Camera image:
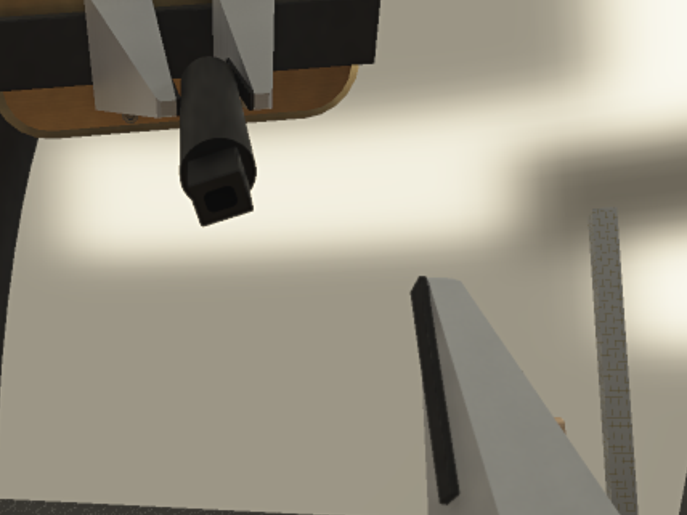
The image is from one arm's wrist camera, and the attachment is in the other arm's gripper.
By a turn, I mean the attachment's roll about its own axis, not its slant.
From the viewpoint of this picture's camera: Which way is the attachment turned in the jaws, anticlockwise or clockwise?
Anticlockwise
